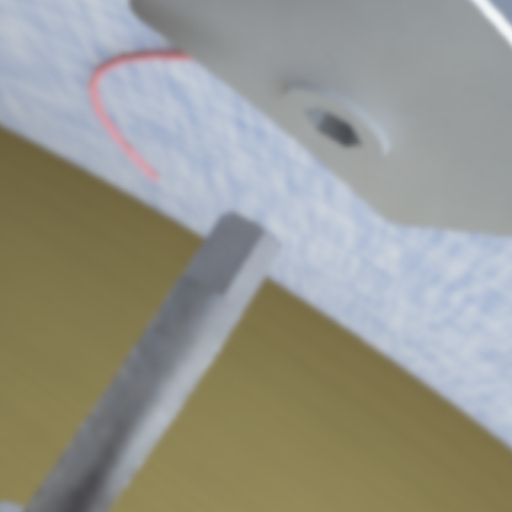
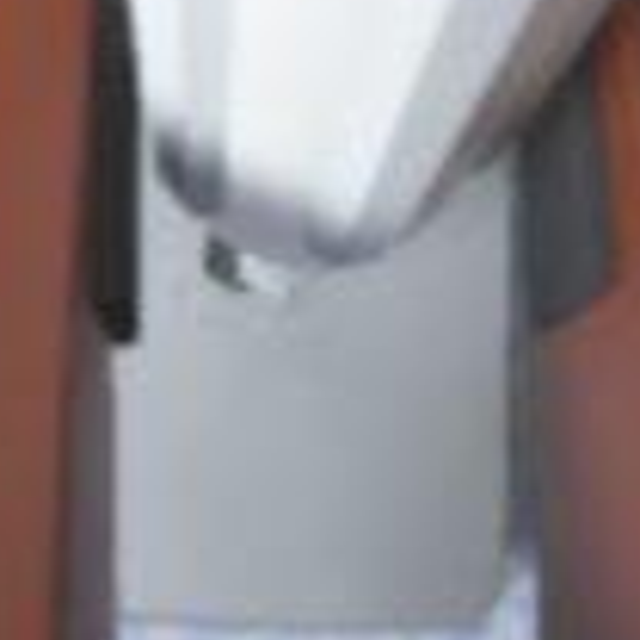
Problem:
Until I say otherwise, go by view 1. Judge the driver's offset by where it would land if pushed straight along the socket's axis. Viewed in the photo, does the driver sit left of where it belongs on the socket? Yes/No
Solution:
Yes
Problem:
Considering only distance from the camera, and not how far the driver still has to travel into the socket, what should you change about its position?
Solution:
Move it farther from the camera
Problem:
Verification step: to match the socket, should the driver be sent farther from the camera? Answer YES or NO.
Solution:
YES
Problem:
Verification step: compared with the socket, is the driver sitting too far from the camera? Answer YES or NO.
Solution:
NO
